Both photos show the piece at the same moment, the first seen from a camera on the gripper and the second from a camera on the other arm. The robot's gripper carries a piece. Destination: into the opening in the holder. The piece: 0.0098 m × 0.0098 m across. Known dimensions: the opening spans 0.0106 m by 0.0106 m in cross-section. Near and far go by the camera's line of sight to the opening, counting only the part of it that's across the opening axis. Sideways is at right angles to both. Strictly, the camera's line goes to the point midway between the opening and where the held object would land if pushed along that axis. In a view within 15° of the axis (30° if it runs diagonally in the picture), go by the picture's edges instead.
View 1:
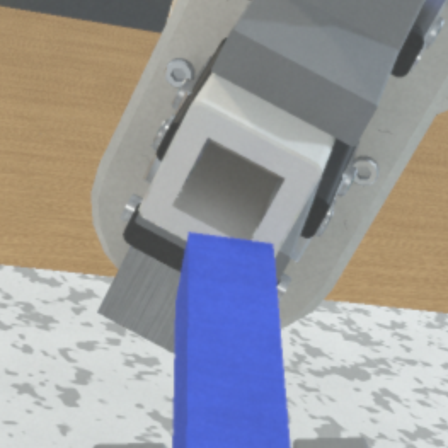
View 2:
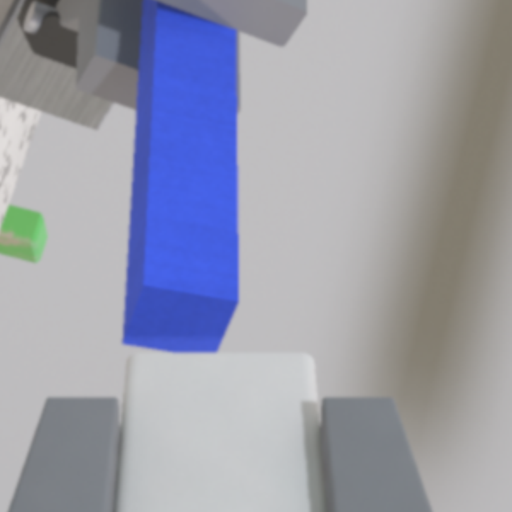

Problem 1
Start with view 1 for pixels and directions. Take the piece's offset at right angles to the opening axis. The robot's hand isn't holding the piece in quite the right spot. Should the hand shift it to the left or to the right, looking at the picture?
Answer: It should shift it to the left.

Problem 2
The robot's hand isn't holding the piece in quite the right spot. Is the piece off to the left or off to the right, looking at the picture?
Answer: It's off to the right.

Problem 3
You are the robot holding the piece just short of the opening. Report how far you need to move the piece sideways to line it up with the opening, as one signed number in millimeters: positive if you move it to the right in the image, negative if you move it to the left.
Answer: -3.8 mm

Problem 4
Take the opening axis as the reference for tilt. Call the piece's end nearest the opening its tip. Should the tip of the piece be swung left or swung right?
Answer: It should be swung right.

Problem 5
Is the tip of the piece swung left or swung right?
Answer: It's swung left.

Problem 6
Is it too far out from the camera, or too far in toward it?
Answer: Too far out from the camera, 4.2 mm.

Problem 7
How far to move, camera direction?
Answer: 4.2 mm toward the camera.

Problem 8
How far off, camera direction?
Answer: 4.2 mm too far from the camera.

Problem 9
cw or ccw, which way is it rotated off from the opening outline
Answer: ccw

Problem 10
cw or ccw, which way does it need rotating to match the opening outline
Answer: cw

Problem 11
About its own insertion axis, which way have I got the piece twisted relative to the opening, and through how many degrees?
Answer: Counterclockwise, through 15 degrees.

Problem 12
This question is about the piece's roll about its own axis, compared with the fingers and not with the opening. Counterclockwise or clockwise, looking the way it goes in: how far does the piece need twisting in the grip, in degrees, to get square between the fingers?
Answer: counterclockwise, 11 degrees

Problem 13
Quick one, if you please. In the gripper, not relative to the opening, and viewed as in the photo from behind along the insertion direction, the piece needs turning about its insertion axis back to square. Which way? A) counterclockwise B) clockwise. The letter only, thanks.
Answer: A
